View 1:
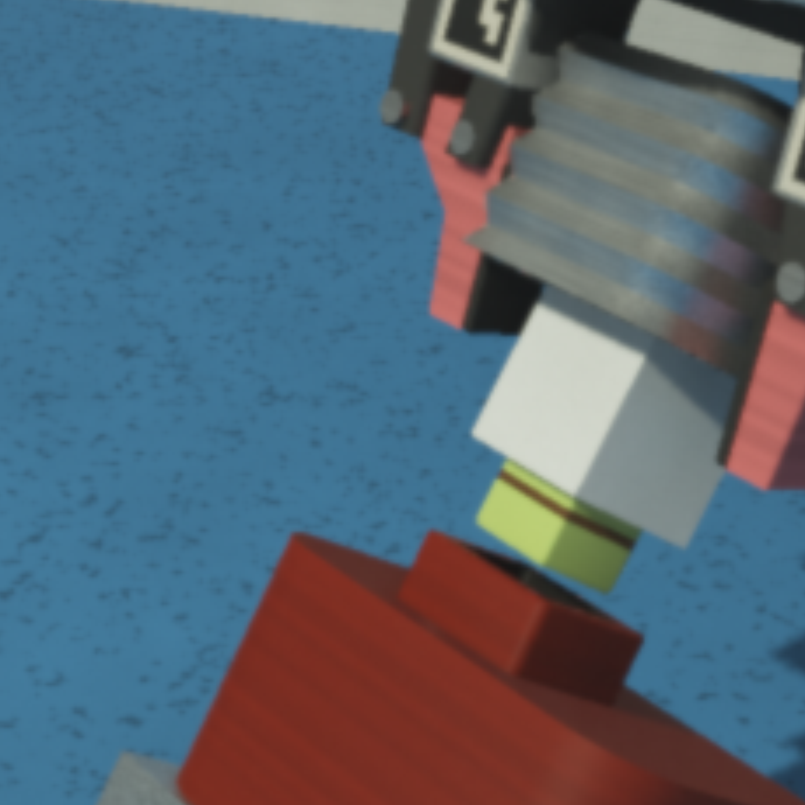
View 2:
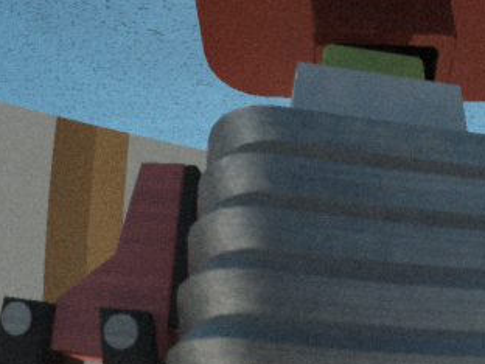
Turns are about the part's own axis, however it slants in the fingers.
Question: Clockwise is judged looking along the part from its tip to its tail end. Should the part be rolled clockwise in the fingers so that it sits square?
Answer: Yes
